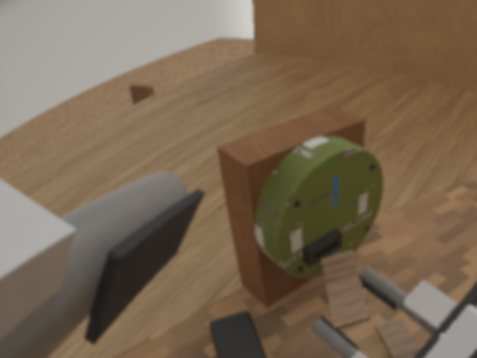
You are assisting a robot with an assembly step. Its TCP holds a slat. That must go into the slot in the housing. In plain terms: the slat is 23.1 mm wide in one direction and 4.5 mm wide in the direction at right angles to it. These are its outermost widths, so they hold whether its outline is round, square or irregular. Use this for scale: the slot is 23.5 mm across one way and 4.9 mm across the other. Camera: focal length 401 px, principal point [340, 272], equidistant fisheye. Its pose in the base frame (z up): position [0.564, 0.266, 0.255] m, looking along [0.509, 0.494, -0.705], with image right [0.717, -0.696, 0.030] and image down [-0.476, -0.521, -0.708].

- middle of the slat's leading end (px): [337, 256]
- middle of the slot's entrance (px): [326, 249]
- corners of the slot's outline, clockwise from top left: [314, 254], [338, 240], [338, 245], [314, 259]
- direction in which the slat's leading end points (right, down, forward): [-0.17, -0.79, 0.58]
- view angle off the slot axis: 56.9°
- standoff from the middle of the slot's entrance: 10.4 mm
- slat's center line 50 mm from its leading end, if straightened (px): [391, 294]
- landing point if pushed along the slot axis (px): [327, 248]
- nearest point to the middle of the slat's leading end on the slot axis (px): [336, 257]
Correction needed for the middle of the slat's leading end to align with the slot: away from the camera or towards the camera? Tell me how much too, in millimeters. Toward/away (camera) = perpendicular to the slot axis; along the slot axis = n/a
Unclear from this view: somewhere between 8.0 mm towards and 2.0 mm away. I'd look again from closer, or from another side.
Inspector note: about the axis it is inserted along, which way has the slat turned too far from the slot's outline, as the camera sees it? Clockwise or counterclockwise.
counterclockwise
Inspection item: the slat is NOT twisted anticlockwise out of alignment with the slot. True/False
False
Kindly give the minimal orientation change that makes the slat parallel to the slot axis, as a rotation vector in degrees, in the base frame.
[-9, 0, 34]
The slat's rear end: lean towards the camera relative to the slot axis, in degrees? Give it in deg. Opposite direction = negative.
15.0
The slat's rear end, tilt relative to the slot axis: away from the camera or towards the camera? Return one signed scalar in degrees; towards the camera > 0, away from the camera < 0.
15.0
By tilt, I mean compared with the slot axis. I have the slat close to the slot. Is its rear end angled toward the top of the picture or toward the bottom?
Bottom
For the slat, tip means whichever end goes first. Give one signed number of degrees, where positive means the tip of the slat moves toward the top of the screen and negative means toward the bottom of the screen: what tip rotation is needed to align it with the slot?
-31.7
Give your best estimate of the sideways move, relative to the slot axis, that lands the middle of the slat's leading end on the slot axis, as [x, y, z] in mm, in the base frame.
[-1.2, 0.0, -0.4]
